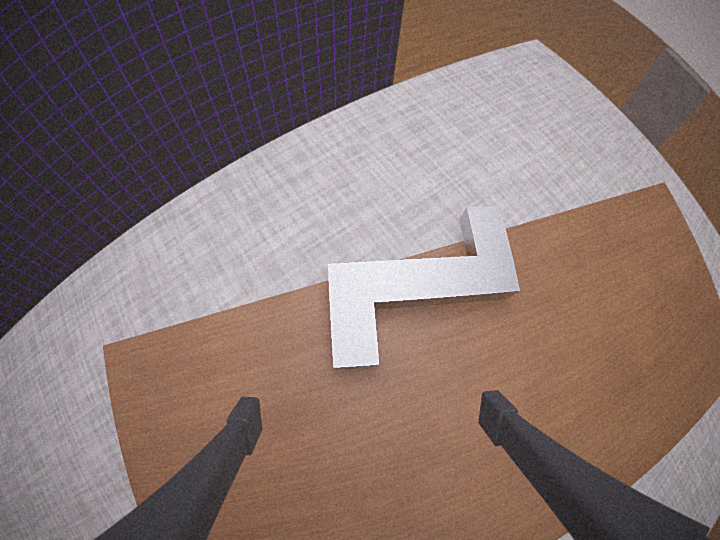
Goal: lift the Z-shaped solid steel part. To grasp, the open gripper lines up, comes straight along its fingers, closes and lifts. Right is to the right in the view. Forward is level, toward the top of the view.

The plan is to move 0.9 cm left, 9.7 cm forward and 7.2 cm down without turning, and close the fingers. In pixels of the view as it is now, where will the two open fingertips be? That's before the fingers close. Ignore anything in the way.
(283, 260) and (417, 259)

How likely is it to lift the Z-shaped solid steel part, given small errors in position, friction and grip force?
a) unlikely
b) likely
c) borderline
a

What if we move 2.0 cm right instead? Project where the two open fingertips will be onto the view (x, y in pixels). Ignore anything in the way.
(309, 417) and (520, 403)

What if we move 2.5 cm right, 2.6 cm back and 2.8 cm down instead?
(325, 466) and (505, 451)

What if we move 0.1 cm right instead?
(262, 414) and (481, 407)

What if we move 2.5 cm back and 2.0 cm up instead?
(247, 482) and (498, 472)
